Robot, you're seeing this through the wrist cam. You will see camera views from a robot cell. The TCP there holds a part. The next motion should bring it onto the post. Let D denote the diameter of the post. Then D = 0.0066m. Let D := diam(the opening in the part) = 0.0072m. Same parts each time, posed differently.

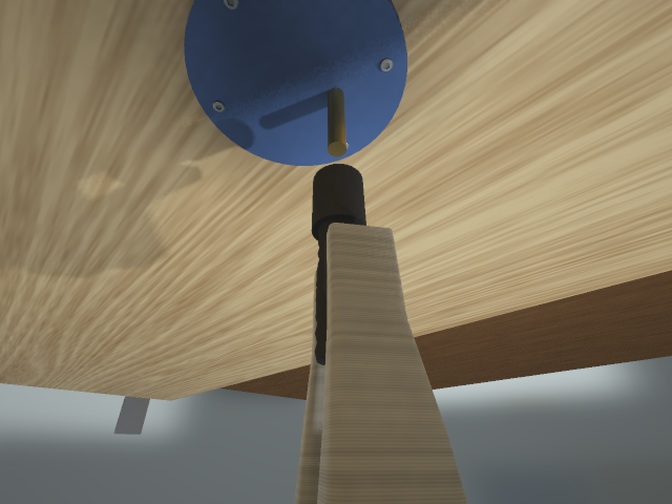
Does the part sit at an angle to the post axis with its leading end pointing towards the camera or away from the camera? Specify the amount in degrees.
0 degrees
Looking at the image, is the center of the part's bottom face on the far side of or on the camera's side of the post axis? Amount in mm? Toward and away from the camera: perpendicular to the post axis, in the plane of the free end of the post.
0 mm
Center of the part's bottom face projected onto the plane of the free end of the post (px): (337, 149)
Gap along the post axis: 15 mm

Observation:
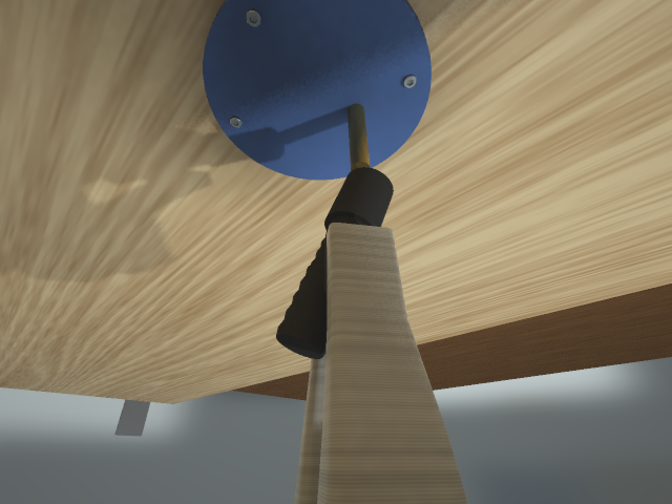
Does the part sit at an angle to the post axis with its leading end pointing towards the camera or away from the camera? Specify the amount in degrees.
Away, 7 degrees
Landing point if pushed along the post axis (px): (367, 169)
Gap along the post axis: 8 mm

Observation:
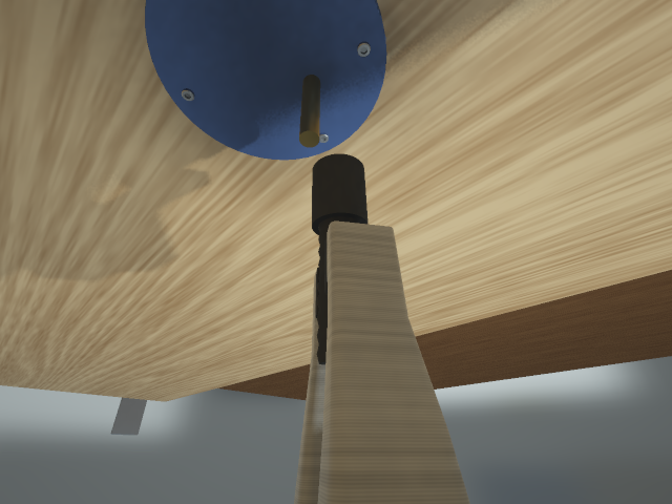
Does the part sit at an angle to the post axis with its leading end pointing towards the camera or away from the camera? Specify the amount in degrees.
Towards, 8 degrees
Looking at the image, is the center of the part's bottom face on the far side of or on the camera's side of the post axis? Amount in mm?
Far side, 2 mm
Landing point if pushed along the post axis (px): (337, 144)
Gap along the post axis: 12 mm

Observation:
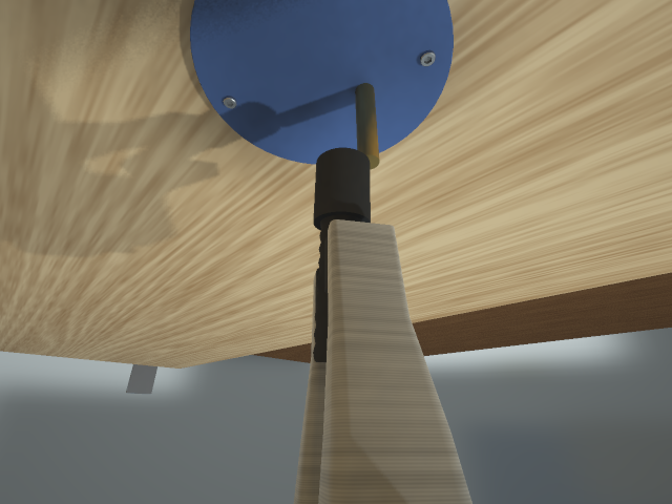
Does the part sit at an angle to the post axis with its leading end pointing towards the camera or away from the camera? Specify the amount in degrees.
Towards, 7 degrees
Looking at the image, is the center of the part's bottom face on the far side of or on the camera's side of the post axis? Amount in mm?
Camera's side, 2 mm
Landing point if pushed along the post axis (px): (342, 160)
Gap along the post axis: 1 mm

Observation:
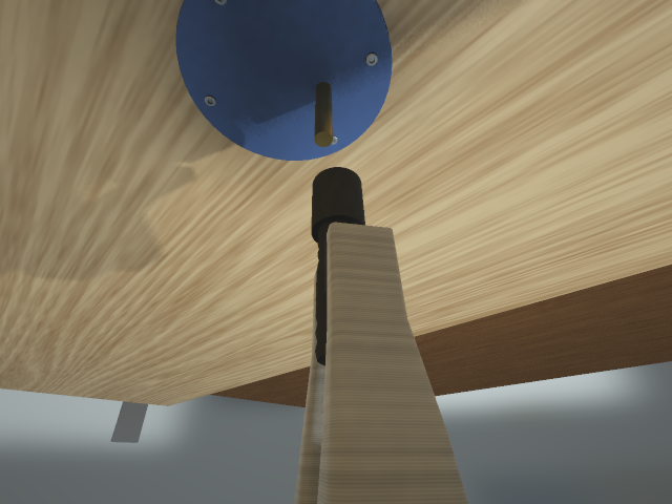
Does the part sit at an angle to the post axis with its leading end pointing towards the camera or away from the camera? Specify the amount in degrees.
Away, 1 degree
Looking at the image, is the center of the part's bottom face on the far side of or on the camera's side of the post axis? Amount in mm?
Far side, 2 mm
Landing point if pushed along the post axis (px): (335, 143)
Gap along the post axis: 21 mm

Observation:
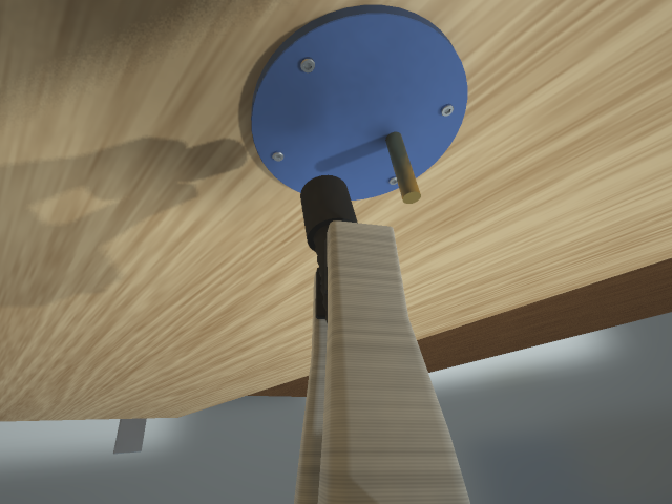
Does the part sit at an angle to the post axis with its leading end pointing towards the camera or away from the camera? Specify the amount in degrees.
Away, 7 degrees
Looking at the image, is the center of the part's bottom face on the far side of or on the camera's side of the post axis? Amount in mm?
Camera's side, 15 mm
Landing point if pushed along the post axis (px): (323, 191)
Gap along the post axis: 1 mm

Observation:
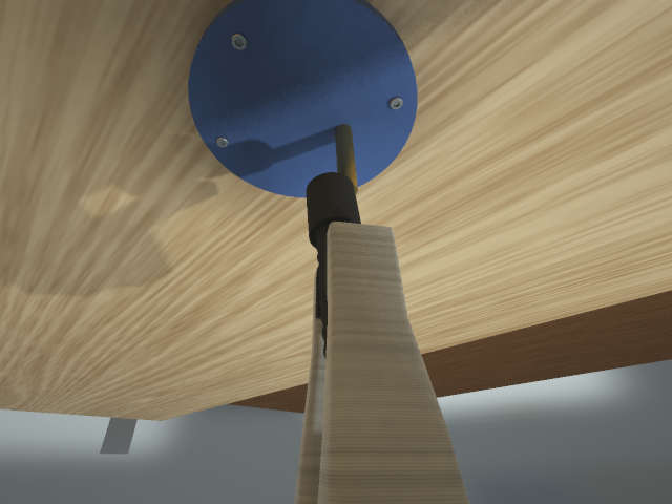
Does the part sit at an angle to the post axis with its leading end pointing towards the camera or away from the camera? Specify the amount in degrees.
Away, 4 degrees
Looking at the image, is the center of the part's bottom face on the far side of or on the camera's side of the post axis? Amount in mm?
Camera's side, 1 mm
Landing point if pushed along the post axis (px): (329, 189)
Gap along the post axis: 1 mm

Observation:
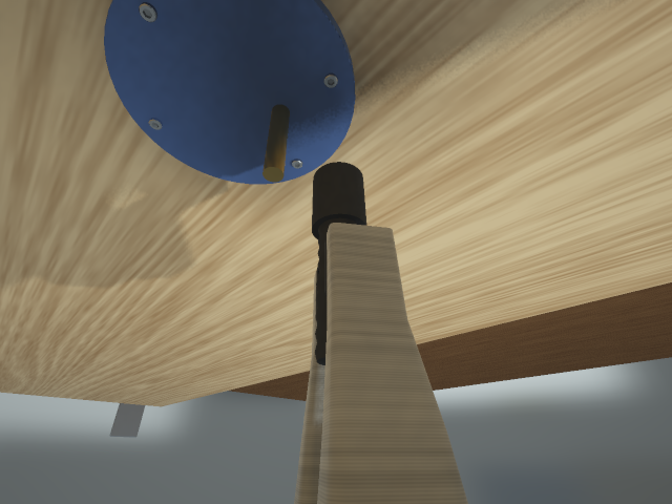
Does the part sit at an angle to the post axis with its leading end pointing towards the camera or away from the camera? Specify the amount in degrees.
Towards, 1 degree
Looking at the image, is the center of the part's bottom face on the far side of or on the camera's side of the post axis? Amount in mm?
0 mm
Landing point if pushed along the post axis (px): (338, 179)
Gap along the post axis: 0 mm
